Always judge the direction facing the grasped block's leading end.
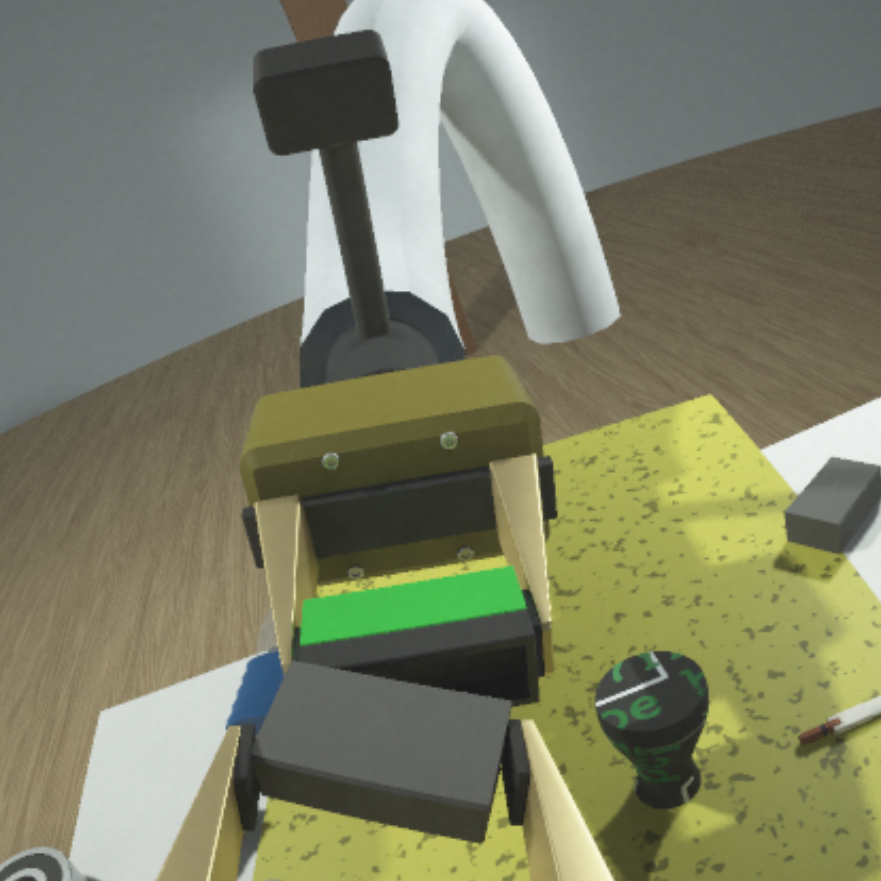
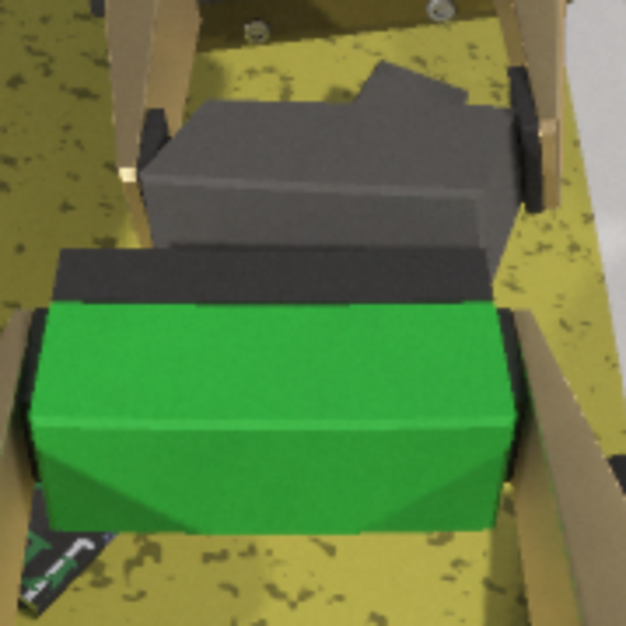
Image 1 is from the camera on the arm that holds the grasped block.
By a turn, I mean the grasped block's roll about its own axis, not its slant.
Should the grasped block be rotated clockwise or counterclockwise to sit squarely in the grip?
counterclockwise
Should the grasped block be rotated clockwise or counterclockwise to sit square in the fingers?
counterclockwise
